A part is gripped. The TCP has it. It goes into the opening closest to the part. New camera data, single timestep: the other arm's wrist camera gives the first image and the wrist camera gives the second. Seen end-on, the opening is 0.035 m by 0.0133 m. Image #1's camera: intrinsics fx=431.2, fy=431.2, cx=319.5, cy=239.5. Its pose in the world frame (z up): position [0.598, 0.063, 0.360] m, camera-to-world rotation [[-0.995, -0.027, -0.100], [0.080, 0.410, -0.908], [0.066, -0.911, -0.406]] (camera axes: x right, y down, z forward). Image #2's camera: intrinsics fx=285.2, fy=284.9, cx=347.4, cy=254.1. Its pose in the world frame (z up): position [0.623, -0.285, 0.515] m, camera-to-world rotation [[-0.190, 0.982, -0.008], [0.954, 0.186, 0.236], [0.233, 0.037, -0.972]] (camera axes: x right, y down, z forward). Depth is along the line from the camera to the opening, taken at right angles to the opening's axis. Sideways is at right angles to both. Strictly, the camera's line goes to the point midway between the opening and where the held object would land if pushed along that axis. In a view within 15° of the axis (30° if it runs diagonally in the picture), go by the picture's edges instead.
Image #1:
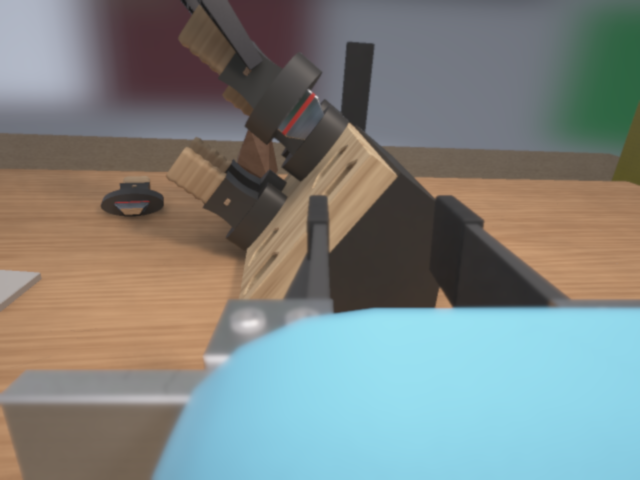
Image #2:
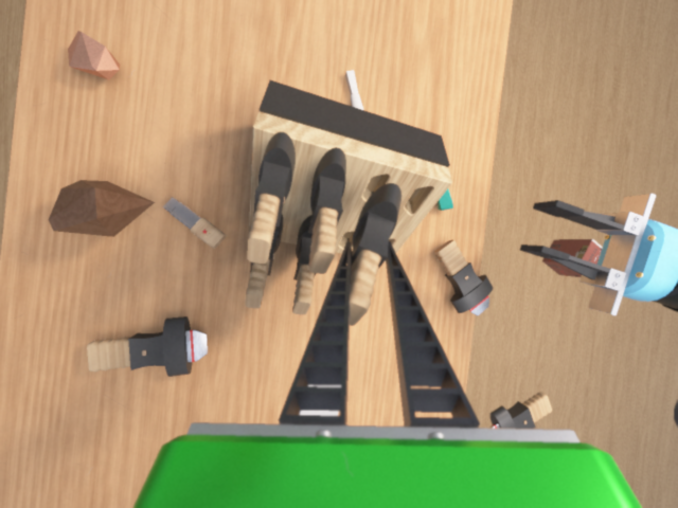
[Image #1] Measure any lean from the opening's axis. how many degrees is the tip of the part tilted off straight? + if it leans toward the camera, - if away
+14°
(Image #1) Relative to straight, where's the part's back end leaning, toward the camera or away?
It's leaning away from the camera.
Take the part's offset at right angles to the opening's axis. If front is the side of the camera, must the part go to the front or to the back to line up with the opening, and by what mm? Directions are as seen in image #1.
To the back, 1.7 mm.
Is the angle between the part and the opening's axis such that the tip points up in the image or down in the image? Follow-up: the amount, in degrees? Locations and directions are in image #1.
Down, 1°
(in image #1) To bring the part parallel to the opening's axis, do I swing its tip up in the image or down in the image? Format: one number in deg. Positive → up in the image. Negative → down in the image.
1
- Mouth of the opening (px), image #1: (329, 165)
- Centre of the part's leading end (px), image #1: (314, 127)
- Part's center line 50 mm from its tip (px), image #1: (253, 75)
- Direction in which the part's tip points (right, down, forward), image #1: [0.77, 0.63, 0.09]
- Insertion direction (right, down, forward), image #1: [0.77, 0.55, 0.32]
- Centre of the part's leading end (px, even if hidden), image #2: (382, 198)
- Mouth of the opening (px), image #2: (374, 189)
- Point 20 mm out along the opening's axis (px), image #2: (375, 207)
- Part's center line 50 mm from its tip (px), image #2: (368, 247)
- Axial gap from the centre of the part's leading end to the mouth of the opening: 23.1 mm
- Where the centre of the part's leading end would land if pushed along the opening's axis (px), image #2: (380, 177)
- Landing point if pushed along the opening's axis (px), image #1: (341, 149)
